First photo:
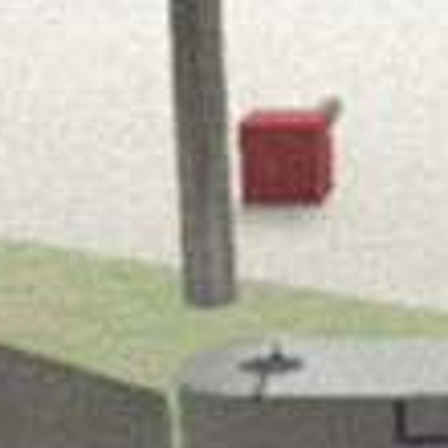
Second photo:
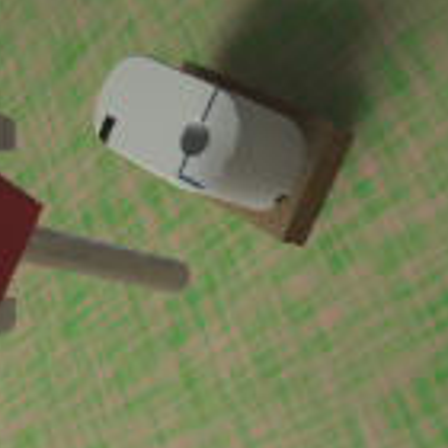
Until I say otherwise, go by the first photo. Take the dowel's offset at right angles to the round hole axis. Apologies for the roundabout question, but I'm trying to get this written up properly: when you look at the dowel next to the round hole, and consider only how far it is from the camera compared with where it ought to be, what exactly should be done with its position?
Move it closer to the camera
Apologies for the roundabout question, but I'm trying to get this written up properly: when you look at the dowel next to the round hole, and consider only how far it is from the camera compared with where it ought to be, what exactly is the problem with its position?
It's too far from the camera
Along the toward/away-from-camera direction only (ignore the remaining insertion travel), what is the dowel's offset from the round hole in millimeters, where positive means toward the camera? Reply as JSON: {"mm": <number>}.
{"mm": -27.6}
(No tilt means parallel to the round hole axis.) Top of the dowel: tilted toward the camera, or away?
Toward
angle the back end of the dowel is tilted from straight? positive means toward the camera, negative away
+2°
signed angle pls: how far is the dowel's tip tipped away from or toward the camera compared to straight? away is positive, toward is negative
+2°
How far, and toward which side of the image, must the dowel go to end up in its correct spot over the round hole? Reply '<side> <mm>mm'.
right 6.6mm
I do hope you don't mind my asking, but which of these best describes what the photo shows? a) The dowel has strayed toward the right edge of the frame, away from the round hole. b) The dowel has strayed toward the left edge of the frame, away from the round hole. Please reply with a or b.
b
